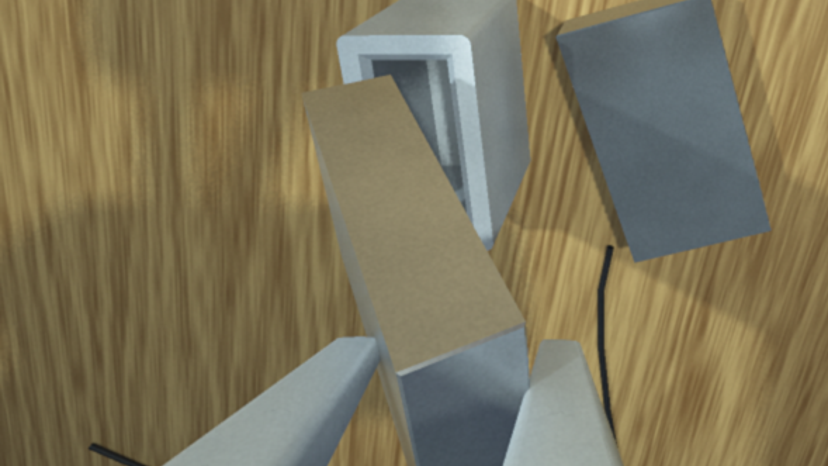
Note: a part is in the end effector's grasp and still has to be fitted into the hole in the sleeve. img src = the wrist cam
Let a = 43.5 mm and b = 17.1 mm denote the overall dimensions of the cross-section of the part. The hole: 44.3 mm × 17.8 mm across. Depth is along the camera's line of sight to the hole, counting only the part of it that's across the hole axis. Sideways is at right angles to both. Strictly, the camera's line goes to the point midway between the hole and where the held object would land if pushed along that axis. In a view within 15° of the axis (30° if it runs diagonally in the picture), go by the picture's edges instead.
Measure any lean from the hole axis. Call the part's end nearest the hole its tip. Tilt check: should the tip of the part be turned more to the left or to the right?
right
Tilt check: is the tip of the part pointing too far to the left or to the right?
left
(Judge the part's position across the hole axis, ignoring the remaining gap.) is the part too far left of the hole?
yes
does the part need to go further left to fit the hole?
no
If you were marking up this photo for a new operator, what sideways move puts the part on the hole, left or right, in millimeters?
Right, 6.6 mm
